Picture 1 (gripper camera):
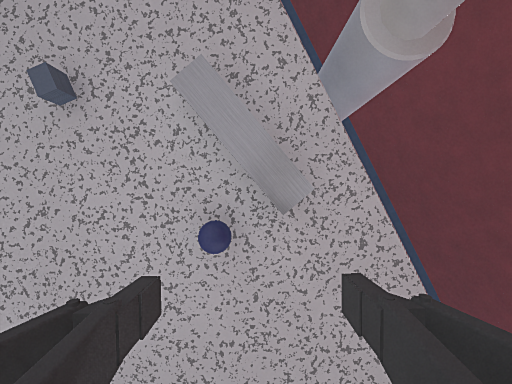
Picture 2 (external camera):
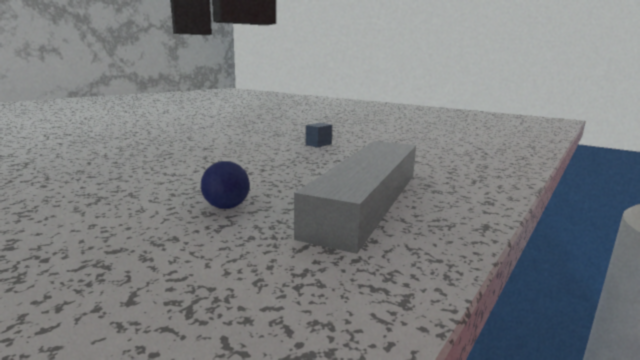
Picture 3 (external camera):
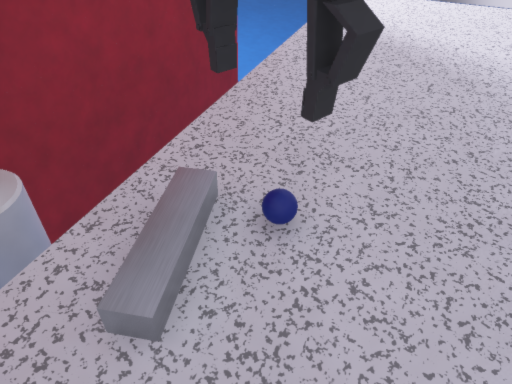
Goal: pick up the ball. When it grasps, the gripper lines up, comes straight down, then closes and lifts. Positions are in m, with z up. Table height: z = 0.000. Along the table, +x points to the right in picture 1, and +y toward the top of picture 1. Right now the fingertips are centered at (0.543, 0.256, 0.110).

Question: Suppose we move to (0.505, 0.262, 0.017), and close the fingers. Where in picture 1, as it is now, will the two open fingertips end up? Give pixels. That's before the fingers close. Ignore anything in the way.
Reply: (161, 242) and (265, 241)

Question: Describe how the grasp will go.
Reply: It's held firmly, and lifts cleanly.
